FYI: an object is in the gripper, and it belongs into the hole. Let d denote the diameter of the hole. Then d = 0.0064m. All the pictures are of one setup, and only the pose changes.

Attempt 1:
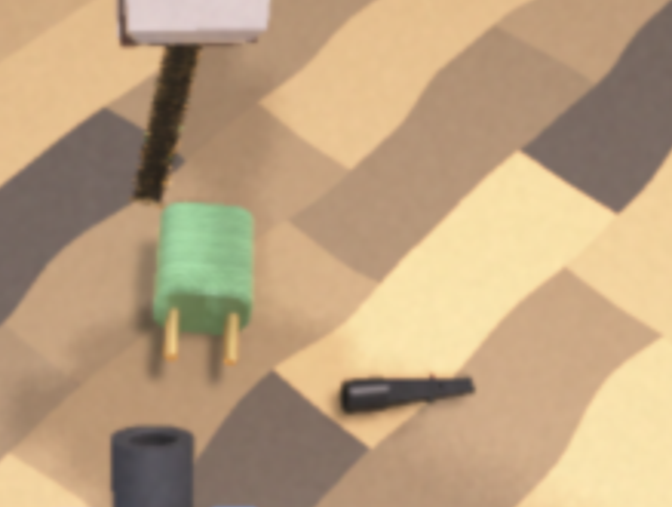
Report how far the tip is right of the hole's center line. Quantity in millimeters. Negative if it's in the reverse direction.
-0.6

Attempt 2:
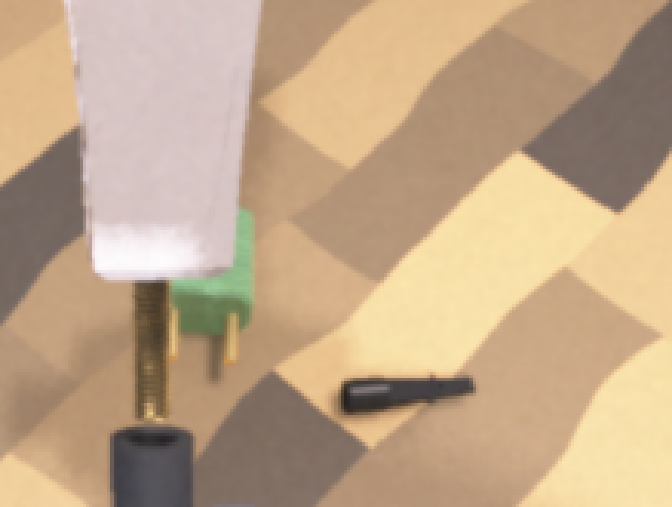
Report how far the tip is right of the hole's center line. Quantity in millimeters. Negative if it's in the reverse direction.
0.0

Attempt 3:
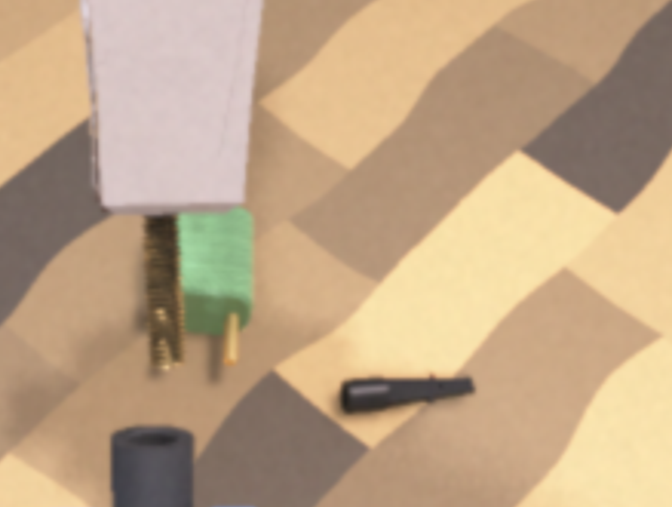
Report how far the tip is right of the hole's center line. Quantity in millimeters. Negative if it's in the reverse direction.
2.0

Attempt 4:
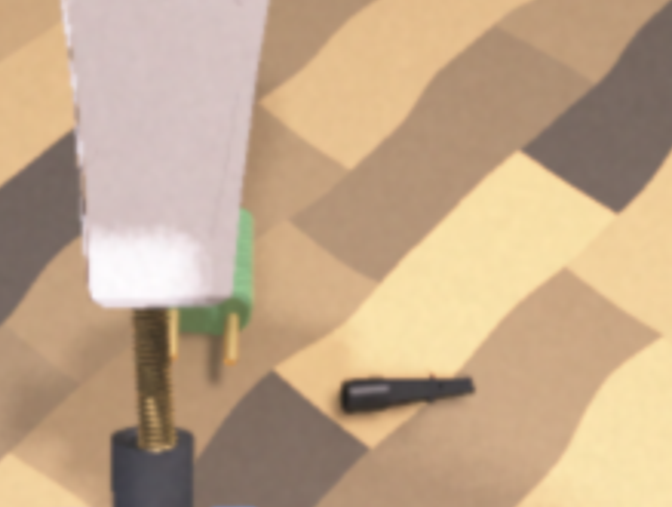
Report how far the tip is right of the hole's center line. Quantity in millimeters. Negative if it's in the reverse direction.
0.7
